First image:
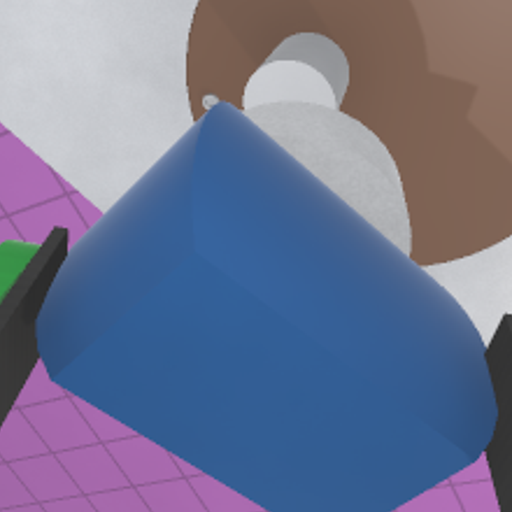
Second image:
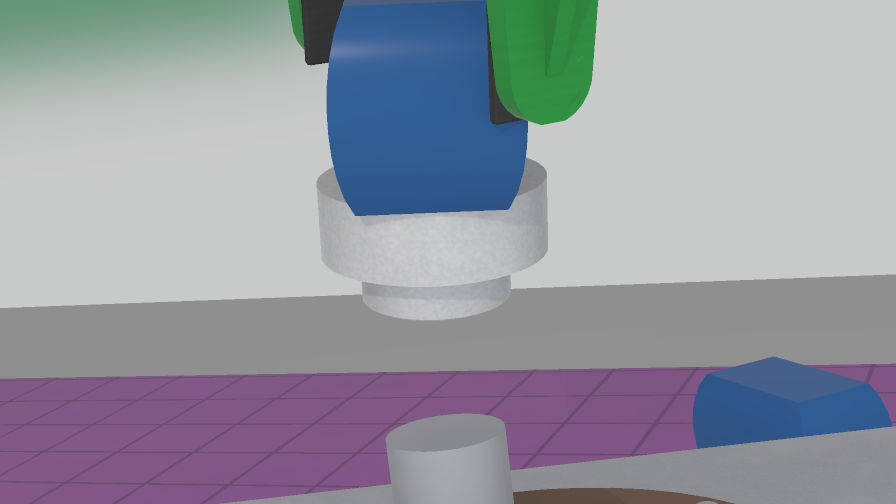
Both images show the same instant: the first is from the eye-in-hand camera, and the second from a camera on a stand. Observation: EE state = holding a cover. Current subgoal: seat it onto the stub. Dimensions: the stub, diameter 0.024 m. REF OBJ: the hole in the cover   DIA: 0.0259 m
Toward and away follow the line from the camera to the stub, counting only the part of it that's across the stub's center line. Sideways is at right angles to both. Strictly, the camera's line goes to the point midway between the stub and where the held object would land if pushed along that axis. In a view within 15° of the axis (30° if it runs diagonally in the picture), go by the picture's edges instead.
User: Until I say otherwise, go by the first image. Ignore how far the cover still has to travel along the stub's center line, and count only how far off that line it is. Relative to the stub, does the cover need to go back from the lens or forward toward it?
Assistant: Forward toward the lens, 1.0 mm.

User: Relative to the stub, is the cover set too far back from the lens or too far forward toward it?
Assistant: Too far back from the lens, 1.0 mm.

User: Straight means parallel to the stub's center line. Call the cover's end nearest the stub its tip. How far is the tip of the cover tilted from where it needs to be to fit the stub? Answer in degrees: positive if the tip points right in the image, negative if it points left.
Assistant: -9°

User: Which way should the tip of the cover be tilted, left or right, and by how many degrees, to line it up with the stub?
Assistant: Right, 9 degrees

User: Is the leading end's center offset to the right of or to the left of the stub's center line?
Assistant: right

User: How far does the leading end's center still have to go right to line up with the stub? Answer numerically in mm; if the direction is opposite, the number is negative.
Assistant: -8.7
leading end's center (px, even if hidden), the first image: (295, 178)
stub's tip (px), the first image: (289, 105)
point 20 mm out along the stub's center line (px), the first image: (270, 137)
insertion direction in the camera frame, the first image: [0.15, -0.40, 0.90]
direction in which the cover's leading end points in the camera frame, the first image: [0.00, -0.44, 0.90]
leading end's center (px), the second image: (436, 294)
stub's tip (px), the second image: (445, 432)
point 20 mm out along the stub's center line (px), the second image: (433, 334)
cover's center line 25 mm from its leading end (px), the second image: (431, 167)
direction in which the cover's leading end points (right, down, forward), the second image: [0.04, 0.95, 0.31]
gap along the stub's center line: 29.7 mm
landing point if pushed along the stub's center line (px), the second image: (455, 443)
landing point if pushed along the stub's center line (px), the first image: (318, 124)
